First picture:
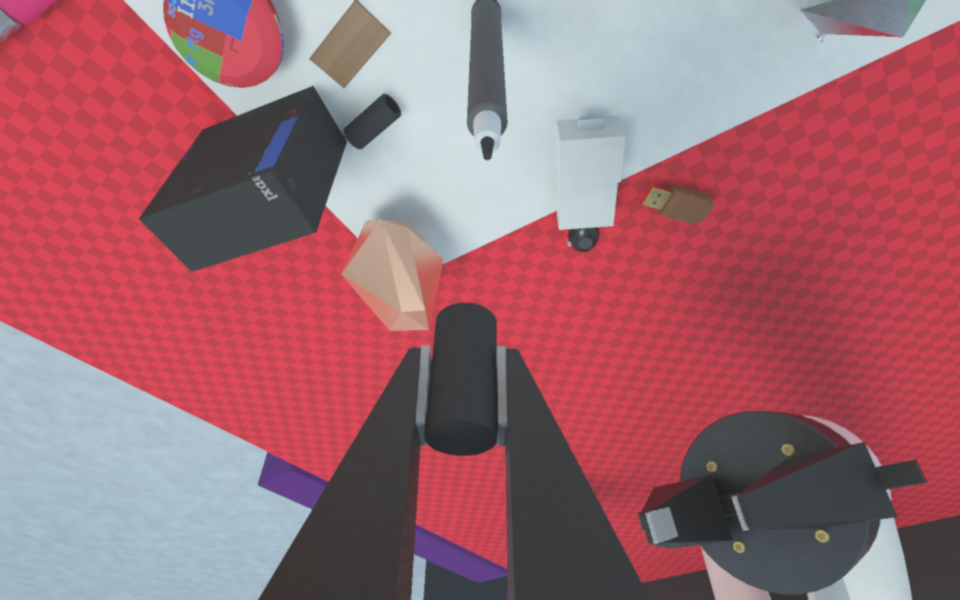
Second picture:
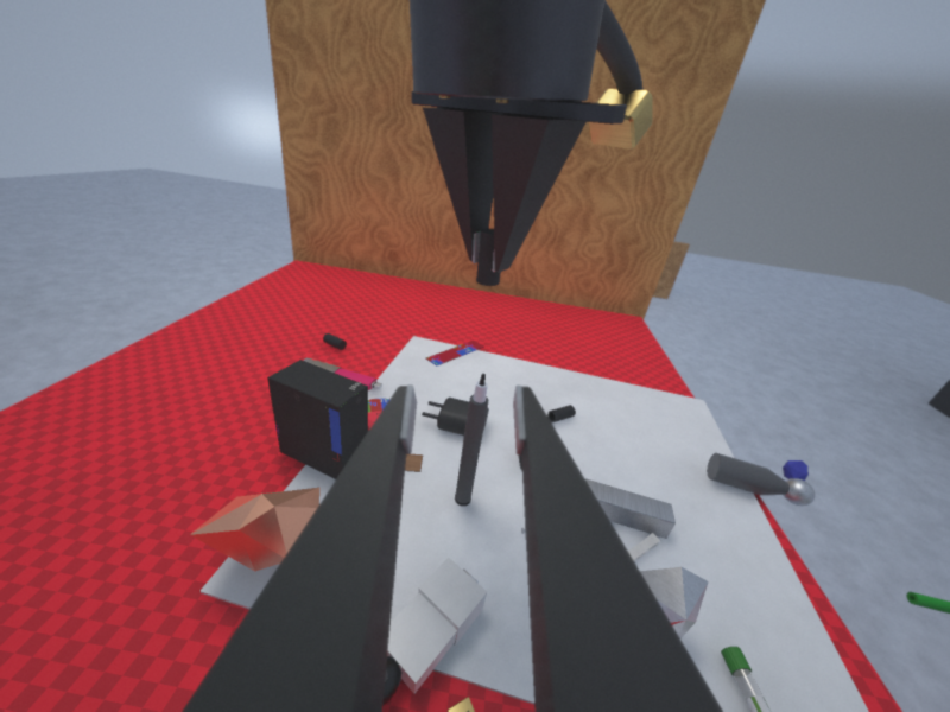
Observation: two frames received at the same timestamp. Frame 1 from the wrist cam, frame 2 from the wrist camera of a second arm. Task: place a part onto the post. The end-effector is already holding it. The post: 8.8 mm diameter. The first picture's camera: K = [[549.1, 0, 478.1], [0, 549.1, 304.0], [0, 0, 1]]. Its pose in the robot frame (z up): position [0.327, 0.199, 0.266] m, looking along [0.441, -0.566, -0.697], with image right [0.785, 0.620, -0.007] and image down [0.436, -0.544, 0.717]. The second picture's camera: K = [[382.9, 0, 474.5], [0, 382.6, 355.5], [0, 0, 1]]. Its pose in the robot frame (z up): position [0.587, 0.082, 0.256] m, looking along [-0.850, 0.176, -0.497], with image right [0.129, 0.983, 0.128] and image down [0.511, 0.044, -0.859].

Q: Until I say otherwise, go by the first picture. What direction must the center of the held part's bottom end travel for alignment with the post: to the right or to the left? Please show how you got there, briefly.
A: Leading end at (466, 322), post at (487, 156)
Gap along the axis ≈ 62.2 mm
Pushed straight on, it lands at (470, 168)
Its miss has a component of 16.4 px to the left
Scale that way ≈ 3.37 px/mm
Offset = 16.4 / 3.37 = 4.9 mm
Final answer: Right
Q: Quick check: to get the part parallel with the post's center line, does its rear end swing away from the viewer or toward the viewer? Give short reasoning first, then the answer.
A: Leading end at (466, 322)
20 mm back along its center line: (462, 399)
If it were straight, that would be at (464, 397)
The difference has a component of 2.2 px away from the viewer
At about 2.94 px/mm, that's 2.2 / 2.94 = 0.7 mm
Its rear end leans asin(0.7 / 20) = 2° that way, so its leading end points toward the viewer
Final answer: Toward
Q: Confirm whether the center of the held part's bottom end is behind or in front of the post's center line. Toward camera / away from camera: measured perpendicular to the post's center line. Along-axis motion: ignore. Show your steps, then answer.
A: The first picture: leading end at (466, 322), post at (487, 156)
The second picture: leading end at (487, 282), post at (483, 374)
Let g be the gap along the axis, d the offset away from the first picture's camera, and s the offset to the right in the first picture
s ≈ -4.9 mm
In the first picture it looks 35.1 mm out along the axis: 0.51 g + 0.86 d + 0.02 s = 35.1
In the second picture it looks 52.5 mm out along the axis: 0.85 g - 0.42 d - 0.33 s = 52.5
Solving: g = 61.9 mm, d = 4.2 mm
Final answer: Behind
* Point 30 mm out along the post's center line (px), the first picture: (488, 218)
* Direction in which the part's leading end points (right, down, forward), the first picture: [0.02, -0.74, 0.67]
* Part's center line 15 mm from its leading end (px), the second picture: (490, 256)
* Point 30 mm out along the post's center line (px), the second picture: (490, 333)
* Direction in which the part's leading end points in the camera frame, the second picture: [-0.09, 0.85, 0.51]
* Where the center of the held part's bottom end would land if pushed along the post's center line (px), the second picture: (474, 372)
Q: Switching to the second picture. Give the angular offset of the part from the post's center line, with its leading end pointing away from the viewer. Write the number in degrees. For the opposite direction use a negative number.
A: 1
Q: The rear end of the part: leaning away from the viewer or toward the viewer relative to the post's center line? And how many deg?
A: 1° toward
